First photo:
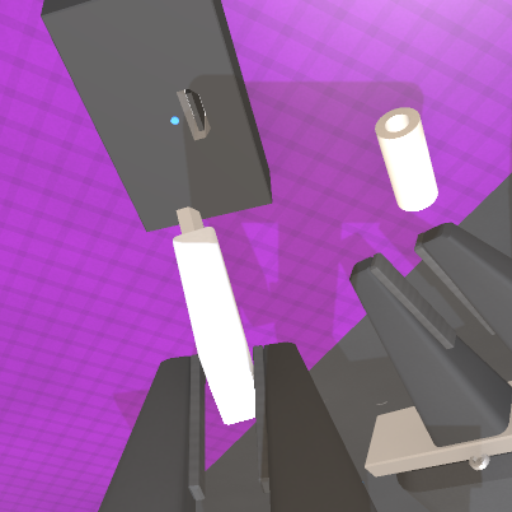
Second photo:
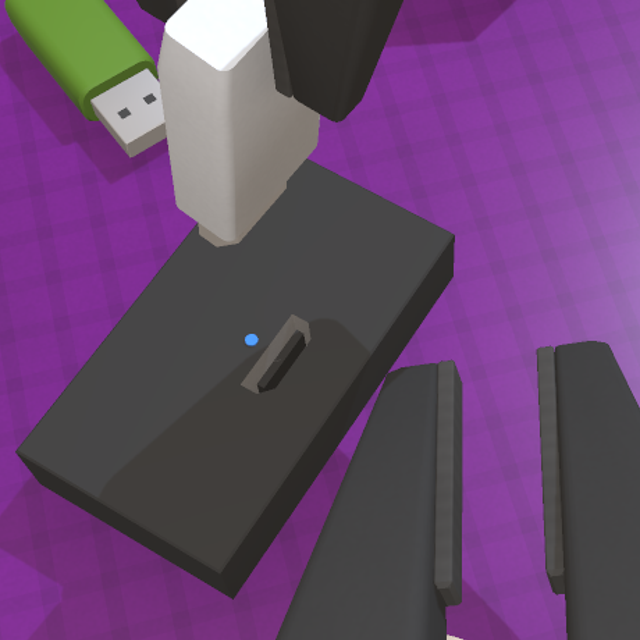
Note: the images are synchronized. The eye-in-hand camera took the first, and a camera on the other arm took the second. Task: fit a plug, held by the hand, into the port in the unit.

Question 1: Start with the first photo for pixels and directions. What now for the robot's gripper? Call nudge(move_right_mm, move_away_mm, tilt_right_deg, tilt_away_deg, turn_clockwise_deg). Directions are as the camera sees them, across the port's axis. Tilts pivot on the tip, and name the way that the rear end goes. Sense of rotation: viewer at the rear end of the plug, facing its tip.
nudge(0.2, 0.7, -10, 1, -4)
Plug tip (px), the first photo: (194, 230)
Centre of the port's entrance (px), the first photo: (195, 114)
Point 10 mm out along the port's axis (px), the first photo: (195, 140)
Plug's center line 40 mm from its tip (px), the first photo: (231, 377)
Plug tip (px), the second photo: (248, 206)
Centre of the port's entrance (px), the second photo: (279, 356)
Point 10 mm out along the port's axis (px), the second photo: (272, 326)
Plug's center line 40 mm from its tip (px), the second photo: (245, 26)
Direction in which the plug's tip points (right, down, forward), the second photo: [-0.16, 0.29, 0.94]
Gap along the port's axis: 41.6 mm
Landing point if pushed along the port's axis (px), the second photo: (282, 352)
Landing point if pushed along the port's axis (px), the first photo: (194, 112)
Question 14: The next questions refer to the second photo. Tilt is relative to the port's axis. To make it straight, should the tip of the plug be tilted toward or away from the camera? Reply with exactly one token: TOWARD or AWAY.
TOWARD
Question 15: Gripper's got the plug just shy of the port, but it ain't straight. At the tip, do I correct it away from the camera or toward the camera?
Toward
